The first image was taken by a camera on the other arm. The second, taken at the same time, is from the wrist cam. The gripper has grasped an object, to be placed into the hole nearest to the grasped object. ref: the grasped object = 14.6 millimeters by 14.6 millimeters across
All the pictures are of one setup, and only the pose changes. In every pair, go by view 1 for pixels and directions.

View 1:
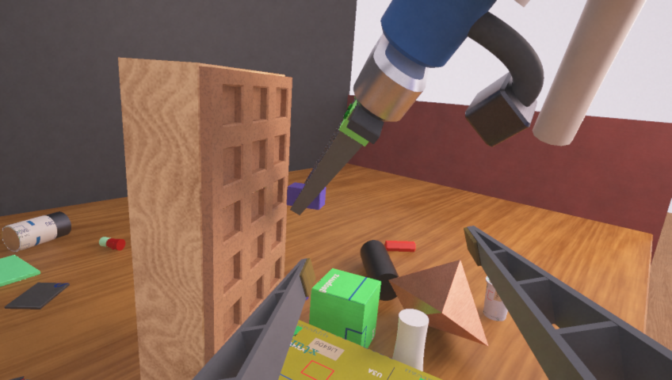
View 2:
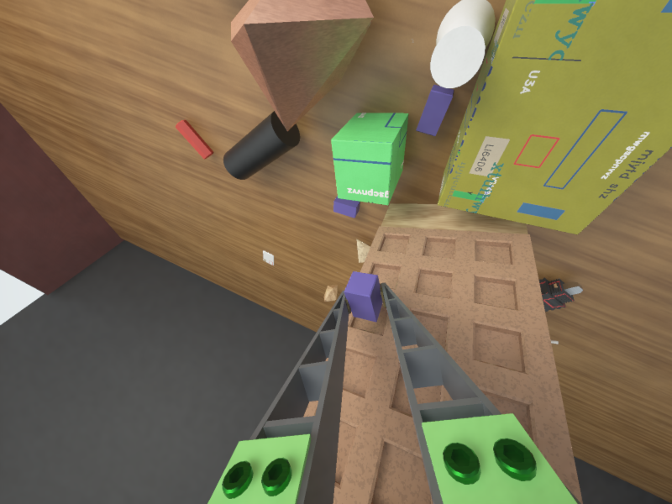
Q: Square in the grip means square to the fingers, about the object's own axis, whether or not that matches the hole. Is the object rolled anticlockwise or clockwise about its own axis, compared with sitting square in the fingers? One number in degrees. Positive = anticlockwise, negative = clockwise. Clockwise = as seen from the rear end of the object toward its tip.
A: -25
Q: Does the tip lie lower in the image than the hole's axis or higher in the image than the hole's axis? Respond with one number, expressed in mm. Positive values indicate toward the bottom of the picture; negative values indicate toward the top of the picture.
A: -1.3
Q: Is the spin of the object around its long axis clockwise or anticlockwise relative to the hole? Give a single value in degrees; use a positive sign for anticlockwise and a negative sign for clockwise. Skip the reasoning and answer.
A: 0
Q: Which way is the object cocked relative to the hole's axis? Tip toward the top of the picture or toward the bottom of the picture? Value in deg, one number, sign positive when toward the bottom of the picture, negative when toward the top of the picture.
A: 0
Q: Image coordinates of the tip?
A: [290, 193]

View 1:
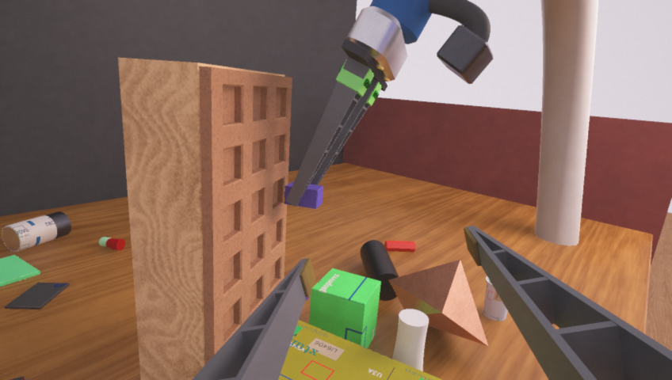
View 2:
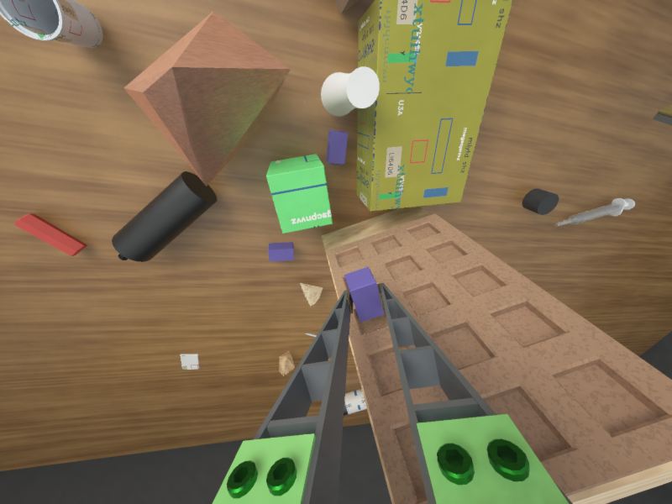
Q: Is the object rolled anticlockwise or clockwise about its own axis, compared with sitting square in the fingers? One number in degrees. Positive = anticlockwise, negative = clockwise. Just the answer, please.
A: 11
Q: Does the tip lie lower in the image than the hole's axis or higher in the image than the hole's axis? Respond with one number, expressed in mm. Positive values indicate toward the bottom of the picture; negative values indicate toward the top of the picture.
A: -1.7
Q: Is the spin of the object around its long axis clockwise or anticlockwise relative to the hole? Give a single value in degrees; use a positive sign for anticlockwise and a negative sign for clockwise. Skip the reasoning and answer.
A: 0
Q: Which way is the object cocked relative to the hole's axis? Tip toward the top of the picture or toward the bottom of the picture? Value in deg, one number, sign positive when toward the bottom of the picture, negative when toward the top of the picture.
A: 0
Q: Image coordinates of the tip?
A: [287, 192]

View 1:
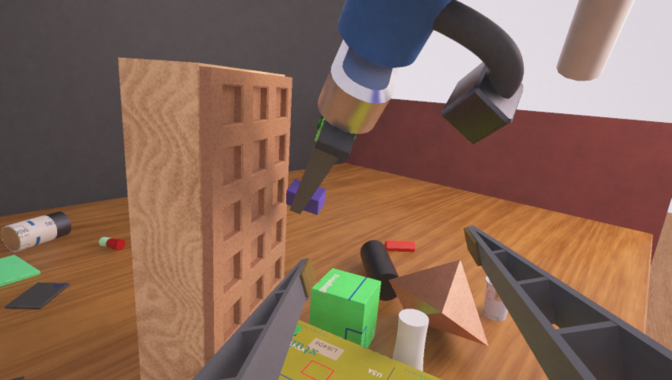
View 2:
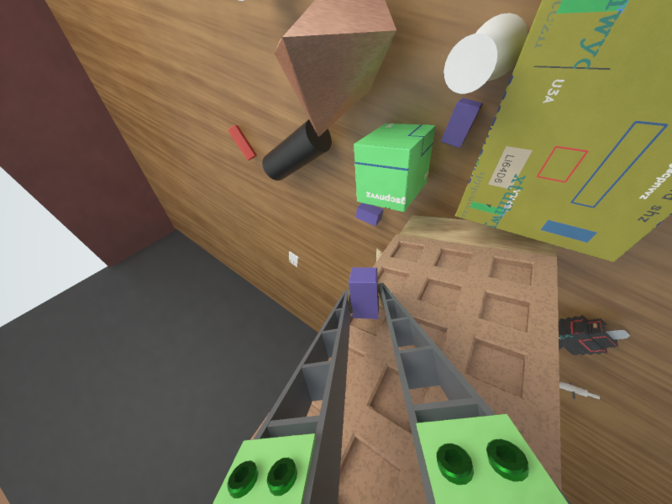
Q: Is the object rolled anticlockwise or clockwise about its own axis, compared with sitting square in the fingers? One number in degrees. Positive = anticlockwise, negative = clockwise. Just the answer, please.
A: -9
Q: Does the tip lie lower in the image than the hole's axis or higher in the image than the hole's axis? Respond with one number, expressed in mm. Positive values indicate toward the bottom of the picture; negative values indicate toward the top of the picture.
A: -2.7
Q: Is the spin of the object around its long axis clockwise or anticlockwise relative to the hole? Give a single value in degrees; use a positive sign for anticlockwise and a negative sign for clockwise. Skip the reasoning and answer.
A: 25
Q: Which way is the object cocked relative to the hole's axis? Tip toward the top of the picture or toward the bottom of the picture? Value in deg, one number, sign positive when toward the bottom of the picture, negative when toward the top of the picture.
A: -10
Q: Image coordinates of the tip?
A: [290, 191]
